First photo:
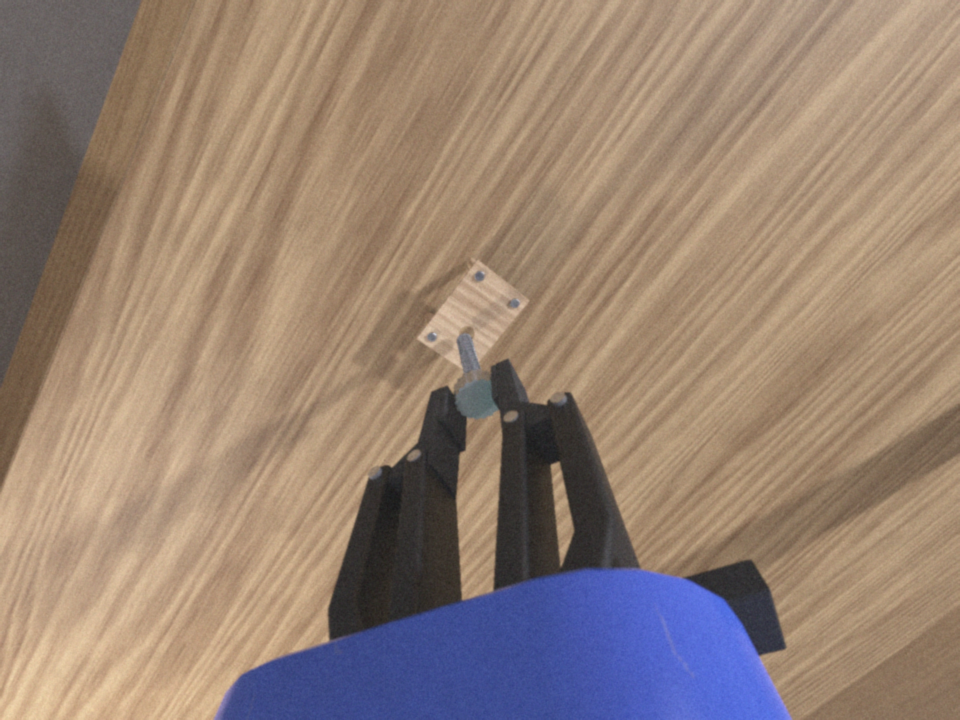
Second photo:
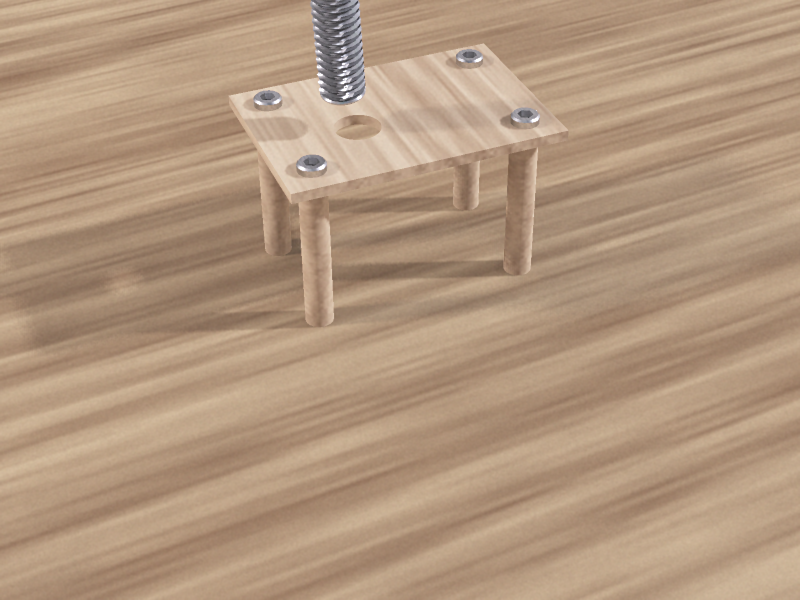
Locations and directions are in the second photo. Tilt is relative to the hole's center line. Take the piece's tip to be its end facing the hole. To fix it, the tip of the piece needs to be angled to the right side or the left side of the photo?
It needs to be angled to the left side.
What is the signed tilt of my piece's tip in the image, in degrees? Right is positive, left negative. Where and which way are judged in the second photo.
3°
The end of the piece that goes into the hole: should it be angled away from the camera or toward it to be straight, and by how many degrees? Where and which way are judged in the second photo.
Toward the camera, 4°
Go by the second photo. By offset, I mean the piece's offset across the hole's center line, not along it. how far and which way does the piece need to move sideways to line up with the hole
2.3 mm right
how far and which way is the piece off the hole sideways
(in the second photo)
2.3 mm left
